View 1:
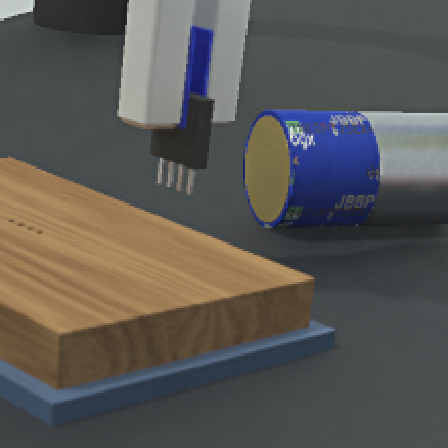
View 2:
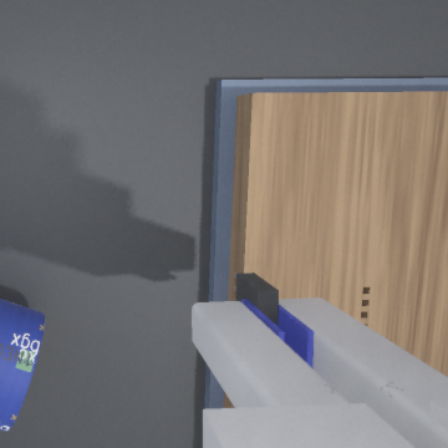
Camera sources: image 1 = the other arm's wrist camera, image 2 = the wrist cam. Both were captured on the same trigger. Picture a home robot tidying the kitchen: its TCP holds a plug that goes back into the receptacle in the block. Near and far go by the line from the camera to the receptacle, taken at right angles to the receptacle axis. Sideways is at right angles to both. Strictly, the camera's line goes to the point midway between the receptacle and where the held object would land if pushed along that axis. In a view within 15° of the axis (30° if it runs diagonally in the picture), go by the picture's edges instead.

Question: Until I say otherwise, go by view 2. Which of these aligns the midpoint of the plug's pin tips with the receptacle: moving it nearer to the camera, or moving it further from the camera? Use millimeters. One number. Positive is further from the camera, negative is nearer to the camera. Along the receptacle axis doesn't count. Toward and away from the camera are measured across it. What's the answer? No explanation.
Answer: +36.3
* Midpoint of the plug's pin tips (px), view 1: (174, 188)
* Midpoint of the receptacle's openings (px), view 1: (25, 226)
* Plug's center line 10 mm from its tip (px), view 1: (179, 147)
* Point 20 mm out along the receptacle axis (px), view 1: (28, 138)
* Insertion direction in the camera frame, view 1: [-0.11, 0.91, 0.41]
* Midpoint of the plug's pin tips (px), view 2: (236, 294)
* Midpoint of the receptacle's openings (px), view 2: (365, 309)
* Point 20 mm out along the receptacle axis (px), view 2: (413, 334)
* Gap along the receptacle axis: 6.5 mm
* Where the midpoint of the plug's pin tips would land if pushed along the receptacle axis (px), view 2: (227, 287)
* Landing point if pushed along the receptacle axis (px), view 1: (172, 214)
